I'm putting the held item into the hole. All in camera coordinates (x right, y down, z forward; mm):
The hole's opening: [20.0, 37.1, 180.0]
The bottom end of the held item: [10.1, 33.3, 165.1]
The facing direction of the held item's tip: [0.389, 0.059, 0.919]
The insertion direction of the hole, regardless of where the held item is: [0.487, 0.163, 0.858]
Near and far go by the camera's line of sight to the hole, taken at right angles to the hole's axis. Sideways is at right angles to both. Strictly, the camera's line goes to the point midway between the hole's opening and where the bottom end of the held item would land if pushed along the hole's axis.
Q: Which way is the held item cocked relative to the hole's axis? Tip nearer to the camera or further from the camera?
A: further
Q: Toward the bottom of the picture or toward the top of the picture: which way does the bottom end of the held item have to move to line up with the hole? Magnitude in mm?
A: 1 mm down
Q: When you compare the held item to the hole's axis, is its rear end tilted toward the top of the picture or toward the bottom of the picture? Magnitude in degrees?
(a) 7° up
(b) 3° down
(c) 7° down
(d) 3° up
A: c
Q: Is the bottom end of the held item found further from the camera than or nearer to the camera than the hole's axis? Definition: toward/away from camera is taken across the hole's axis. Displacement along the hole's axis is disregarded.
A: further
